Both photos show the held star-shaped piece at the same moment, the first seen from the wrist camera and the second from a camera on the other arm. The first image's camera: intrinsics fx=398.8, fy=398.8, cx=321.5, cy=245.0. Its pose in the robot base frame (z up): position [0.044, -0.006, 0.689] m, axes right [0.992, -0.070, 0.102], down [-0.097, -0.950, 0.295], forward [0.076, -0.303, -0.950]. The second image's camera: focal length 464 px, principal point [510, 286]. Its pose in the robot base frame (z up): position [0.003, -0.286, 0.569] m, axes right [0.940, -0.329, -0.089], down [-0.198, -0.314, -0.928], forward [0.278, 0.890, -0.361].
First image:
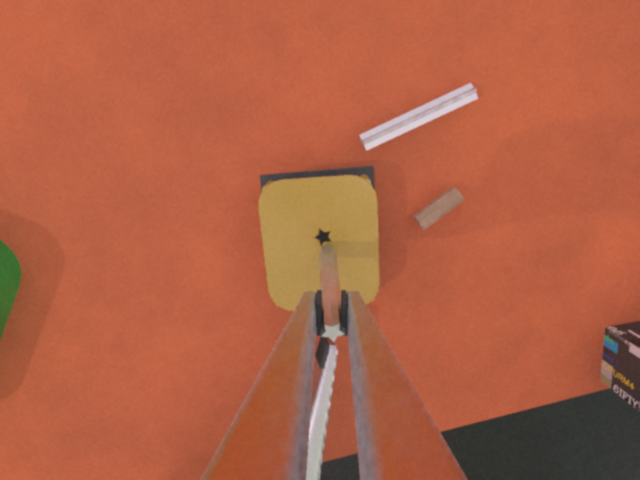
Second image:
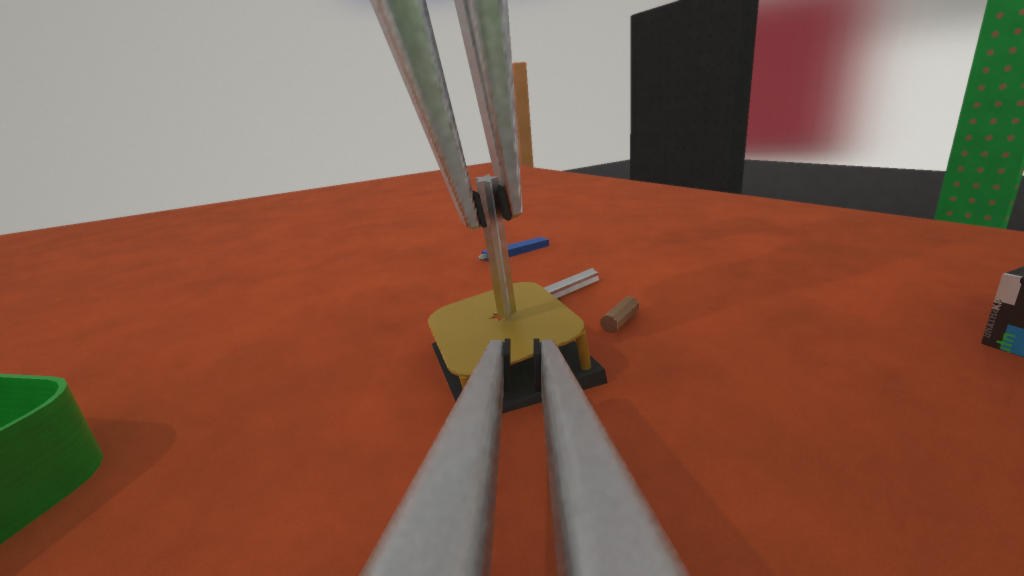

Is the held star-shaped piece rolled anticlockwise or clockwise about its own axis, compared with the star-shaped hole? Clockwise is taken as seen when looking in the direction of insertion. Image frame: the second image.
anticlockwise
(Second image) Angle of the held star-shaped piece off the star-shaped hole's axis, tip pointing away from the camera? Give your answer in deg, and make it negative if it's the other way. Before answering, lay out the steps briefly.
If it were straight, the held star-shaped piece would be seen about 64° from end-on
It's seen about 55° from end-on
Its tail end leans 64 - 55 = 9° nearer to the camera, so its tip points further from the camera
=> 9
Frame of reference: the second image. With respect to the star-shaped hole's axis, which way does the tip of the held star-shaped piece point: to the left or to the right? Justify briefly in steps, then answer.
Tip at [506, 313]
50 mm back along its center line: [492, 224]
If it were straight, that would be at [484, 219]
The difference has a component of 6.6 px to the right
At about 2.18 px/mm, that's 6.6 / 2.18 = 3.0 mm
Its tail end leans asin(3.0 / 50) = 3° that way, so its tip points to the left
=> left
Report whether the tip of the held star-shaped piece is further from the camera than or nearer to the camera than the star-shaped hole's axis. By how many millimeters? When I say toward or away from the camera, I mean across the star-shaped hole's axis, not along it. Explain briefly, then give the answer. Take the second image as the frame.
The second image: tip at [506, 313], star-shaped hole at [499, 314]
The first image: tip at [327, 250], star-shaped hole at [323, 237]
Let g be the gap along the axis, d the offset away from the second image's camera, and s the offset to the right in the second image
s ≈ 3.6 mm
In the second image it looks -0.2 mm out along the axis: 0.9 g + 0.44 d = -0.2
In the first image it looks 7.7 mm out along the axis: 0.29 g - 0.95 d + 0.1 s = 7.7
Solving: g = 3.1 mm, d = -6.8 mm
=> nearer, 6.8 mm
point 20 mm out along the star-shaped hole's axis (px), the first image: [322, 248]
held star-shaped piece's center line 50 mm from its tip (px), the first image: [330, 301]
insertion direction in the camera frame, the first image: [0.02, -0.30, 0.95]
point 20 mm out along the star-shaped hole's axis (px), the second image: [491, 280]
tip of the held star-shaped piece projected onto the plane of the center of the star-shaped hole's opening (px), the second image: [507, 318]
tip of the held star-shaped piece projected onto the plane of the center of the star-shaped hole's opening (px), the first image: [327, 249]
